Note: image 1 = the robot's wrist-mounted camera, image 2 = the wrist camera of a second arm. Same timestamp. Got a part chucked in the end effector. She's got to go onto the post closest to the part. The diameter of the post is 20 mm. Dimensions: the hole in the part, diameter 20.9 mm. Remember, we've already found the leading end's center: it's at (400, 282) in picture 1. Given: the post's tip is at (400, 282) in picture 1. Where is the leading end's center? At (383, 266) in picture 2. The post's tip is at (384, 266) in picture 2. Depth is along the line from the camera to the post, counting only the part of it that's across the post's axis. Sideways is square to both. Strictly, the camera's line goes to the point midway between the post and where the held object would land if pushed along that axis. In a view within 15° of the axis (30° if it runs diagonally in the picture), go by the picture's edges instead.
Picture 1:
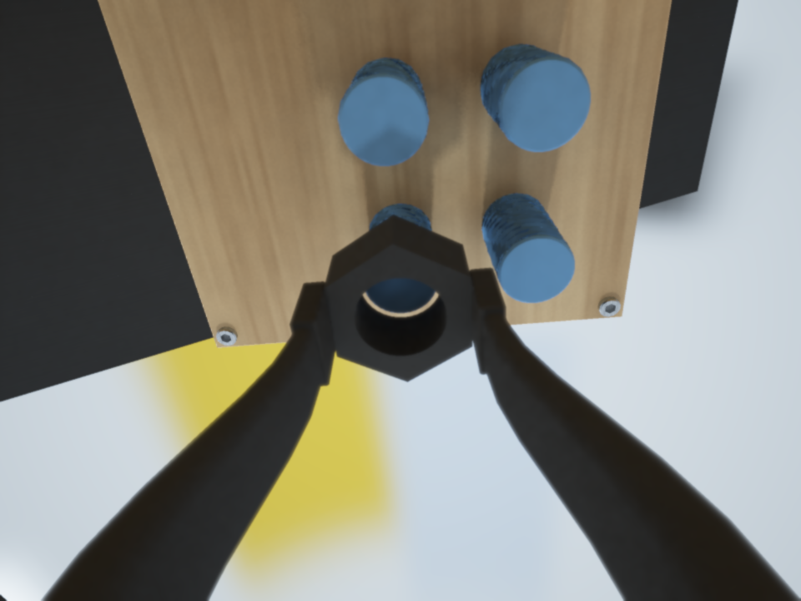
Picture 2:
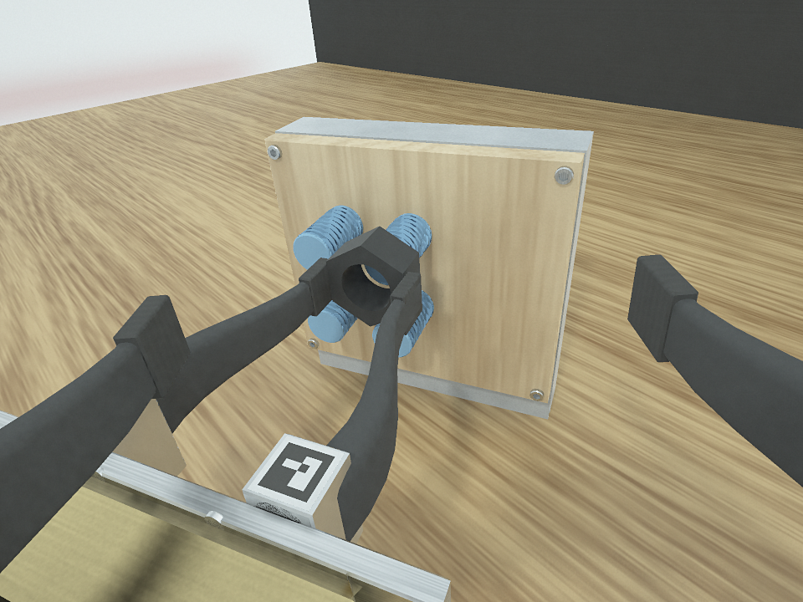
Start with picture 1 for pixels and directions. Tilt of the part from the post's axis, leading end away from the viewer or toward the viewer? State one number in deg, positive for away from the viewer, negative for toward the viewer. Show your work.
Leading end at (400, 282)
10 mm back along its center line: (400, 302)
If it were straight, that would be at (400, 302)
The difference has a component of 0.0 px away from the viewer
At about 3.61 px/mm, that's 0.0 / 3.61 = 0.0 mm
Its rear end leans asin(0.0 / 10) = 0° that way
=> 0
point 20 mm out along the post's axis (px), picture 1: (400, 326)
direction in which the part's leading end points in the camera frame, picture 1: [0.00, -0.51, 0.86]
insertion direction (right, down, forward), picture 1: [0.00, -0.51, 0.86]
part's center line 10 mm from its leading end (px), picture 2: (373, 279)
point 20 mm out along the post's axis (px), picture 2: (362, 291)
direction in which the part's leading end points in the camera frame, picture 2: [0.38, -0.54, 0.75]
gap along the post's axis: 0.2 mm
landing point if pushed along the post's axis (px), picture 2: (383, 266)
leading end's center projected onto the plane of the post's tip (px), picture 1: (400, 282)
